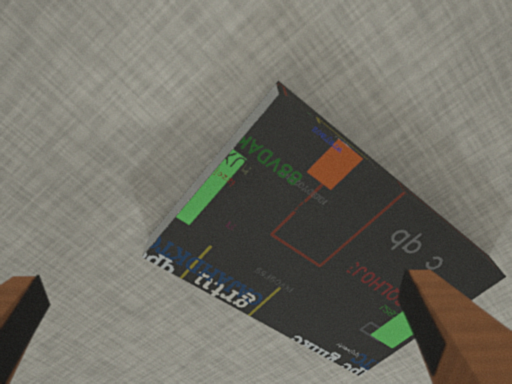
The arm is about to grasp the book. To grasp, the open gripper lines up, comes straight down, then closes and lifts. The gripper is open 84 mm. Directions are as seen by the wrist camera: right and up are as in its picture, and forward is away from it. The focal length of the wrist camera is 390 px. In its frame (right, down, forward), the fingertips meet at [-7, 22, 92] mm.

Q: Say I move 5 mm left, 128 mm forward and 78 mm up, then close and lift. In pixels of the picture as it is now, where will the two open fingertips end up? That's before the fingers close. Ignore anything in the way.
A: [158, 93] and [308, 92]

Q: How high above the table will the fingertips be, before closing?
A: 7 mm

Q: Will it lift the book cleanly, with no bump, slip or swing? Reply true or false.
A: false

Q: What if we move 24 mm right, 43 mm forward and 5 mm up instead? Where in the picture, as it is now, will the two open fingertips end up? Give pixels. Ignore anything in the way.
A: [180, 243] and [422, 240]
